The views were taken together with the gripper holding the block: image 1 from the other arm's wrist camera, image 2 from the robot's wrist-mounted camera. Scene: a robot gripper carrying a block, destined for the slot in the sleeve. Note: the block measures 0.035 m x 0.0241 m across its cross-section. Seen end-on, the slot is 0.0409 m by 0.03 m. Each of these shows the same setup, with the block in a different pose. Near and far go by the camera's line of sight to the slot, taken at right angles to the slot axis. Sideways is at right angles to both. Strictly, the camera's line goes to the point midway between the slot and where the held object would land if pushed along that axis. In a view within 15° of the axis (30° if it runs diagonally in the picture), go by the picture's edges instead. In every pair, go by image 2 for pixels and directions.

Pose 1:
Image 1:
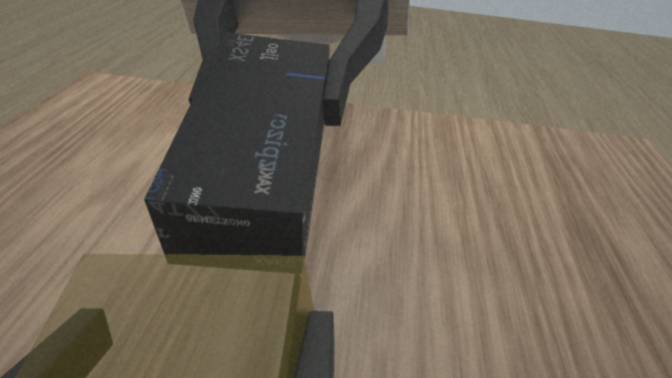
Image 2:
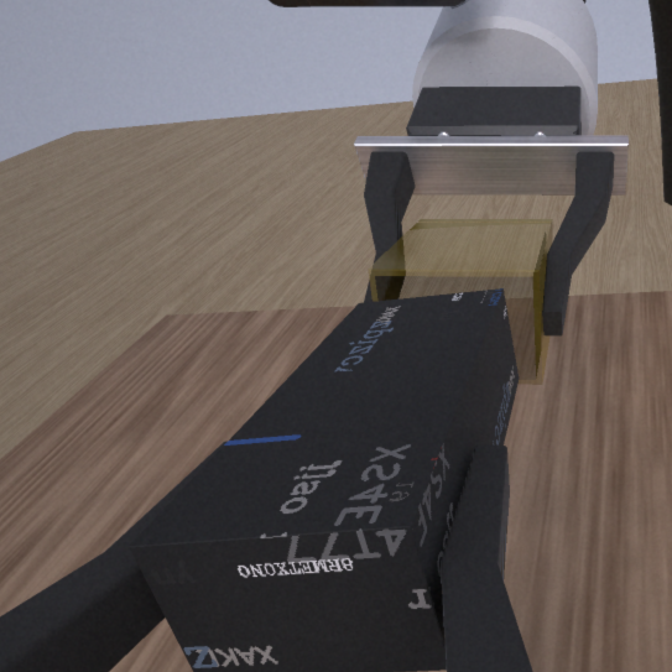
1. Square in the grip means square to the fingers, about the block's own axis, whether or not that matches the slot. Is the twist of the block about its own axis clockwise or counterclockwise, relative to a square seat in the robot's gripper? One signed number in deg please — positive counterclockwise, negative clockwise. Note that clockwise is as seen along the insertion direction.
7
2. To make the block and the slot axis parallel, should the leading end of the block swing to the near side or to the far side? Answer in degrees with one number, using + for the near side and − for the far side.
0
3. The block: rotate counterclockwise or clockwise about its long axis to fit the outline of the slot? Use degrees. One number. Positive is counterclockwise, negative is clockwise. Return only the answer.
-7
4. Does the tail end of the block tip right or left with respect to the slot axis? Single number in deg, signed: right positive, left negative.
0
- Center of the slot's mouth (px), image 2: (457,329)
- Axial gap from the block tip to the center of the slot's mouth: 14.4 mm

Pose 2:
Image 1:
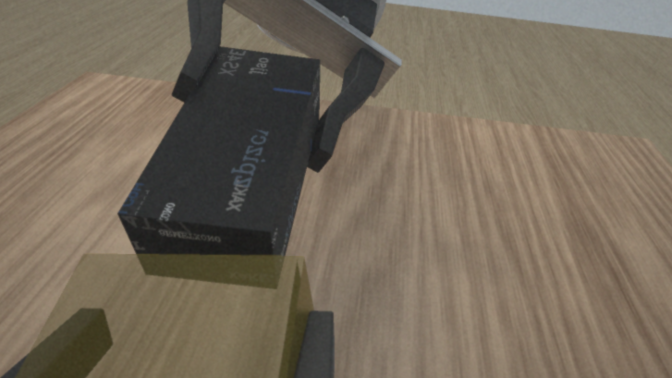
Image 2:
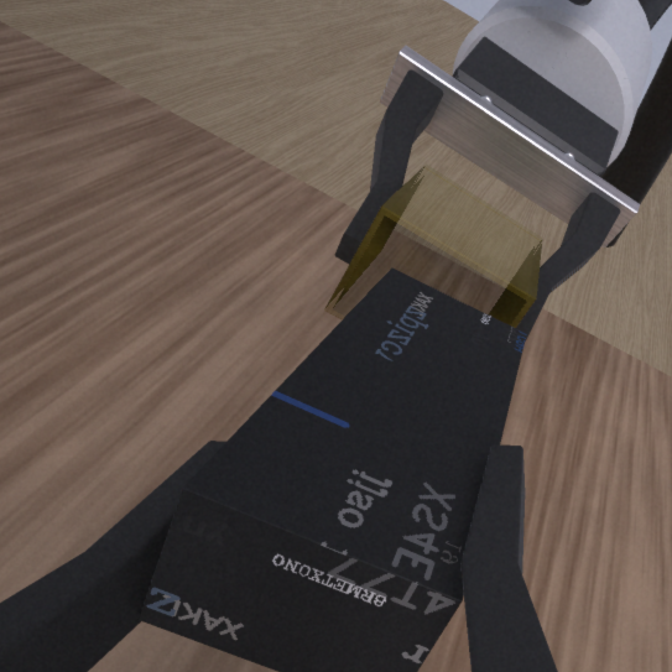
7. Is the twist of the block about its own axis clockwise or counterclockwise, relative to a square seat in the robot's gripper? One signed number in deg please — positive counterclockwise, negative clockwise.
-28
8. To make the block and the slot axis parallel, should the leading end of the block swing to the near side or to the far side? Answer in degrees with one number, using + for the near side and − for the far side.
0
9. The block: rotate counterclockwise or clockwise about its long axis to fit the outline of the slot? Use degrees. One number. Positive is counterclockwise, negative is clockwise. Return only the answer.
-6
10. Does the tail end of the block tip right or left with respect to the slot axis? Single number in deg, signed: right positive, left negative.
-3
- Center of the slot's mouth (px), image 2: (429,305)
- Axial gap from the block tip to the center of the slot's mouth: 12.9 mm

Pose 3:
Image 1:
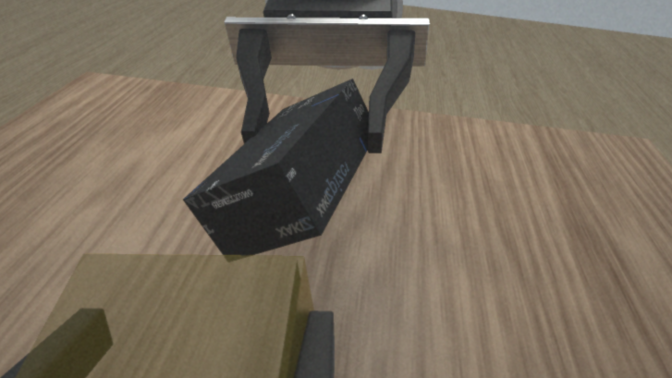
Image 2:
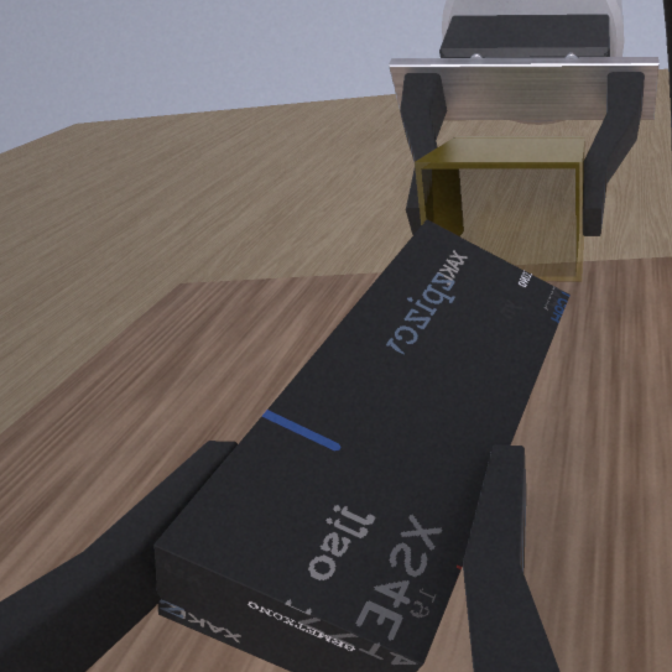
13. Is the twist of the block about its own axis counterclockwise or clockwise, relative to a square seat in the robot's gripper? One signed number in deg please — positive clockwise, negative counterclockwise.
26
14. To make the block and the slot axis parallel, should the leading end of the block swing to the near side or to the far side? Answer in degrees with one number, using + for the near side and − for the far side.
-18
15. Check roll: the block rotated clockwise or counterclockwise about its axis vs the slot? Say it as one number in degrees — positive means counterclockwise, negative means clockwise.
-27
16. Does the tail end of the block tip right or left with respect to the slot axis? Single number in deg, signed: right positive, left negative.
-3
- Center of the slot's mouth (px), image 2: (500,224)
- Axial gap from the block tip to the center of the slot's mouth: 32.2 mm

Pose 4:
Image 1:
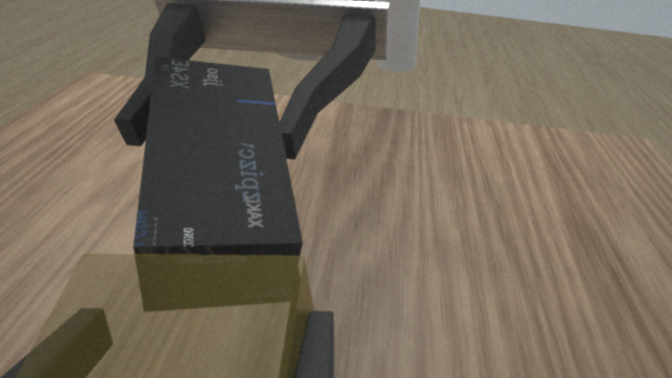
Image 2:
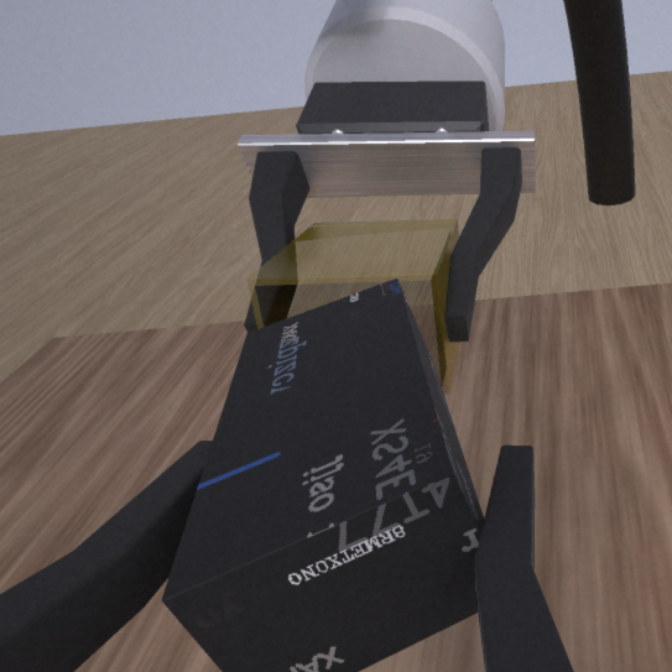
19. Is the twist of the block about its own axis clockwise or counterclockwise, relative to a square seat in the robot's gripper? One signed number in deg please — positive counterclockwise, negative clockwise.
15
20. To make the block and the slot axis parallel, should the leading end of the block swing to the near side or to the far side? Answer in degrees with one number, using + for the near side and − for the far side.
9
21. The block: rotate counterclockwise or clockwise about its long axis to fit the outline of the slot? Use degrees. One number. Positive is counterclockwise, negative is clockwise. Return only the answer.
-15
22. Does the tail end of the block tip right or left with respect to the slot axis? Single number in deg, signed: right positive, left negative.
12
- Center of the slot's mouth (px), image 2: (352,340)
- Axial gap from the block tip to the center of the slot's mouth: 5.3 mm
